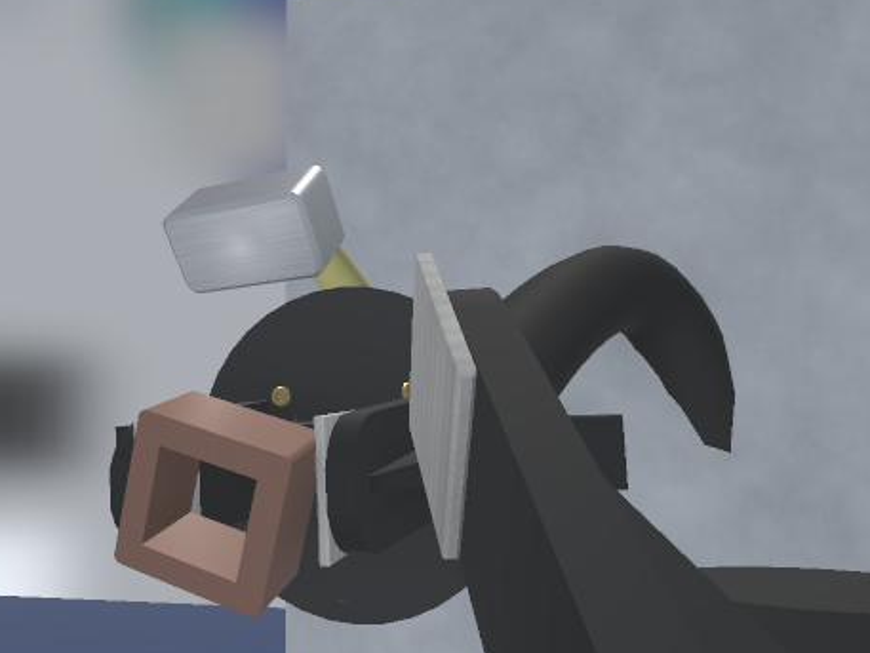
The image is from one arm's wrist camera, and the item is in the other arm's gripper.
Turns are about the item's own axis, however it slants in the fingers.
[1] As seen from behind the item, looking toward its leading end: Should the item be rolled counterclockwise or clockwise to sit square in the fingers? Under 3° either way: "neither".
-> clockwise

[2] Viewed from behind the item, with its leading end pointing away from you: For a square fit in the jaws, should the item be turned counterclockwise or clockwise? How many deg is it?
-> clockwise, 19°

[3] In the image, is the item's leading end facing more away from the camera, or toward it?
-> toward

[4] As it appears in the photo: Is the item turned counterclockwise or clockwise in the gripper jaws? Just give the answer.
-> clockwise
